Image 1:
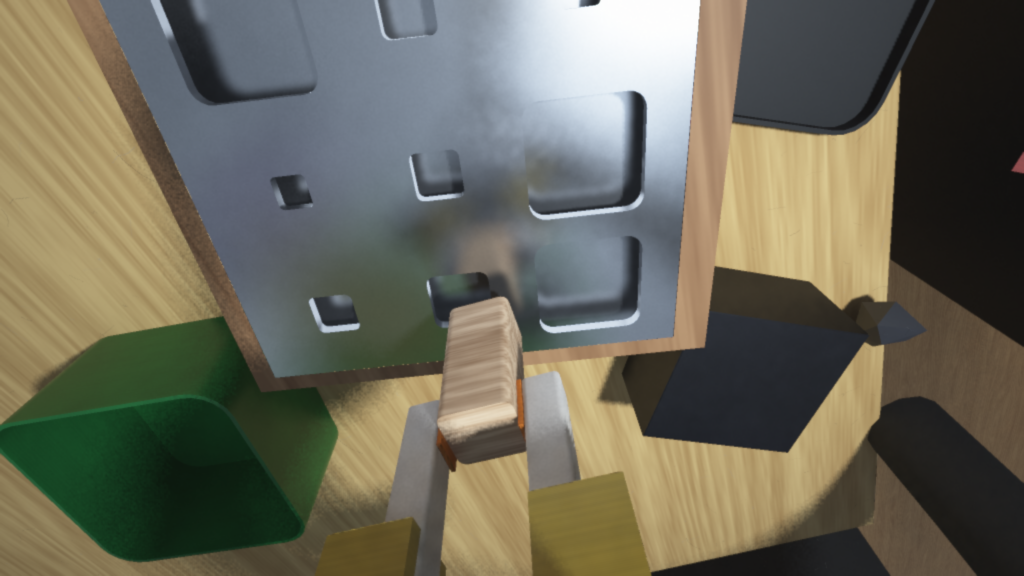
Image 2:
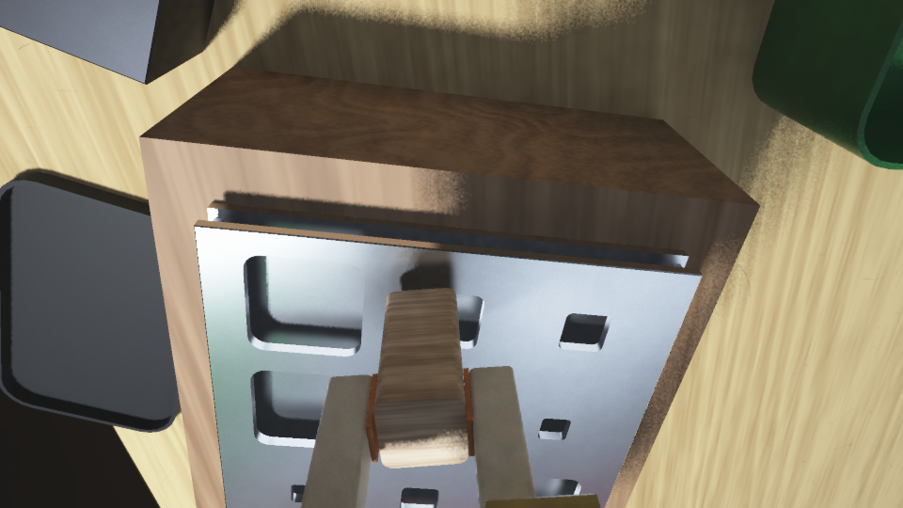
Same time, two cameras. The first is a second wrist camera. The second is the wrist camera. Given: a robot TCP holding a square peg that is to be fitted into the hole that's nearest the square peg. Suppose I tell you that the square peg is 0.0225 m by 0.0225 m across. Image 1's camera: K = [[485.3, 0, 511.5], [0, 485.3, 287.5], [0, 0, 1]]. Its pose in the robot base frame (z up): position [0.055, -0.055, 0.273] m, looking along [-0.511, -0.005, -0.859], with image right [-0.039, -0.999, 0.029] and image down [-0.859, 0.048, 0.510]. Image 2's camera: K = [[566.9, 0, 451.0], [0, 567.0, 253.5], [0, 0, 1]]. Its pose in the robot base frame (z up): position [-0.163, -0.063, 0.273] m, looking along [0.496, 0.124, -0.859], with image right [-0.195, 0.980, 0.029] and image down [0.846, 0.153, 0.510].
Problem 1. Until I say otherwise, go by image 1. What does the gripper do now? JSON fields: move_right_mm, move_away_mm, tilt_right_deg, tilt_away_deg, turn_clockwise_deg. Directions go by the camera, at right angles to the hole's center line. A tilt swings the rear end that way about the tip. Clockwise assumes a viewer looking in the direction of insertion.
{"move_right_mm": -10.3, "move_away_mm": -4.9, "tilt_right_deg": -1, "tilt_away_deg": -3, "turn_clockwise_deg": 11}

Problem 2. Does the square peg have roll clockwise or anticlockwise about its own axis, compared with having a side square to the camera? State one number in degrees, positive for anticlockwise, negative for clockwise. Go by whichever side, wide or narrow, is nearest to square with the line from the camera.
19

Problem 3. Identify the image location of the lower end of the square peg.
(486, 325)

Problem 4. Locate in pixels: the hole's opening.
(461, 300)

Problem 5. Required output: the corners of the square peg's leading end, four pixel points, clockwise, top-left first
(447, 310), (506, 294), (523, 340), (468, 354)

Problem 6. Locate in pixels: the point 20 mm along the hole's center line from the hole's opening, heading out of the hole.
(457, 331)

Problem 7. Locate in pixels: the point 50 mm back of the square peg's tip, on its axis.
(484, 432)

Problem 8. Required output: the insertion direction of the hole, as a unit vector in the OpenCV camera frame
[-0.03, -0.51, 0.86]

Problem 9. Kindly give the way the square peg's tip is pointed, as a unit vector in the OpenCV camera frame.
[-0.03, -0.55, 0.83]

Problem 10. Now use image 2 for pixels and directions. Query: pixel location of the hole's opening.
(447, 321)

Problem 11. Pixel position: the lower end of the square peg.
(423, 318)

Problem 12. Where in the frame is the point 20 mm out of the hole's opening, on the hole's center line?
(449, 359)

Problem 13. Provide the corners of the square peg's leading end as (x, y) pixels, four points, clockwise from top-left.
(385, 291), (455, 287), (459, 343), (393, 348)

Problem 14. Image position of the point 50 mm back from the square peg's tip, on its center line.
(422, 431)

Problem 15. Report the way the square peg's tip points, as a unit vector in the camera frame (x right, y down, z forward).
[-0.04, -0.47, 0.88]

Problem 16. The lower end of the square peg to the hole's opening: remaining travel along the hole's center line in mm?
8.8 mm

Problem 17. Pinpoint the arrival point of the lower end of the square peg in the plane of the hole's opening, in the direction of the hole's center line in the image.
(424, 303)

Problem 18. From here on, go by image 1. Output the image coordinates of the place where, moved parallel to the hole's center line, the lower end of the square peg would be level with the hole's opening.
(486, 313)

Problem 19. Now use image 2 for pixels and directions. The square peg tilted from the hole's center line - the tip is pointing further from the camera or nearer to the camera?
Further

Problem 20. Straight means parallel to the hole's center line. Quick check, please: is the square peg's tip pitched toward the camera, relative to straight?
No

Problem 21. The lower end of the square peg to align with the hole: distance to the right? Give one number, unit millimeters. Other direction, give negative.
8.2

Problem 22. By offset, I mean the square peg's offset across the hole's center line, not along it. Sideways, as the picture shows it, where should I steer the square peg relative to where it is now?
Further right
